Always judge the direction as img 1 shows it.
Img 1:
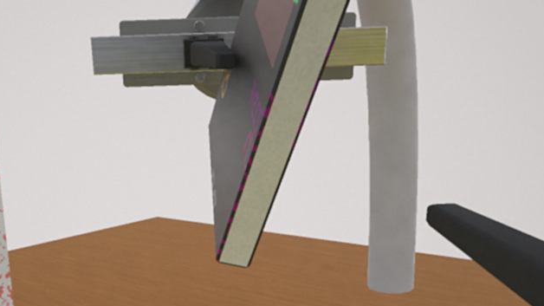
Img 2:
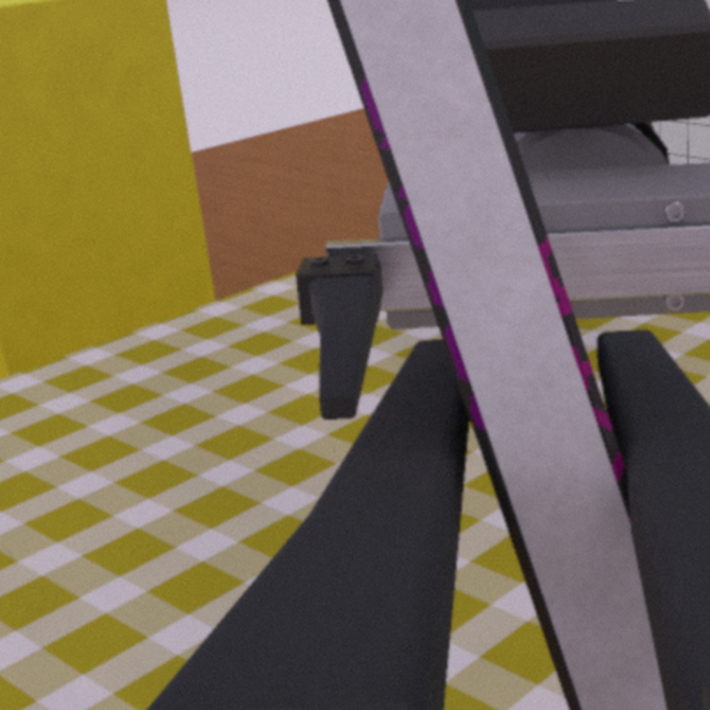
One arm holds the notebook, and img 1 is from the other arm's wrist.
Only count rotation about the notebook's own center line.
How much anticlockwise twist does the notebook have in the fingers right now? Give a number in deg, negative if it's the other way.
-16

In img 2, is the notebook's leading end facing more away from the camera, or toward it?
Away
